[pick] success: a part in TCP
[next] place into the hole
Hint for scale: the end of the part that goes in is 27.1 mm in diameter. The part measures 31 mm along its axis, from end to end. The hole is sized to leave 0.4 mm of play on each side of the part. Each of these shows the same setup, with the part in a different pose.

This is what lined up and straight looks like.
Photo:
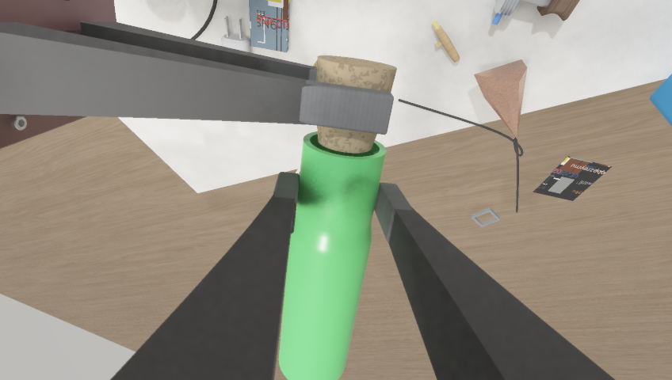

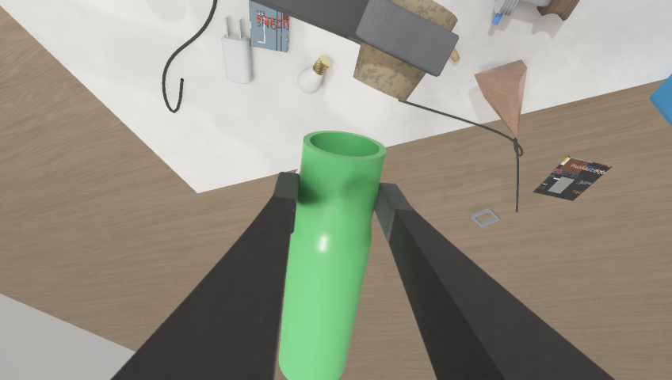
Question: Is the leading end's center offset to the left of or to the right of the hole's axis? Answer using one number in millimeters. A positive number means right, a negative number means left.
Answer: 9.5

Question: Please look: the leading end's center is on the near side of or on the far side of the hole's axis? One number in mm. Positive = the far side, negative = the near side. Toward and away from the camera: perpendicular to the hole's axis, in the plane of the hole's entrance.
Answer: 1.6

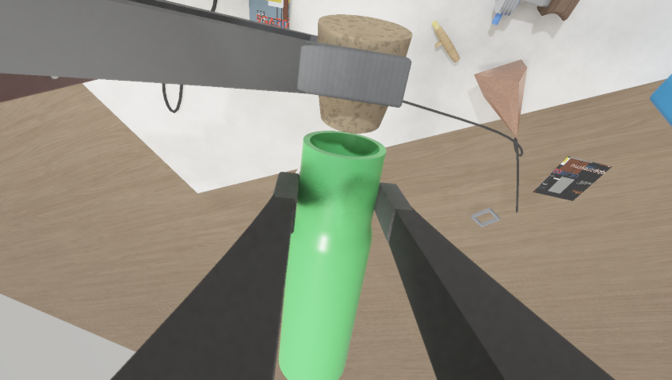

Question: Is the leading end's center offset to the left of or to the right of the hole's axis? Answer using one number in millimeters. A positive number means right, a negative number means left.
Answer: 0.7

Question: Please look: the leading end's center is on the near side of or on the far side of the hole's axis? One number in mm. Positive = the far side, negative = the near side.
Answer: -9.7
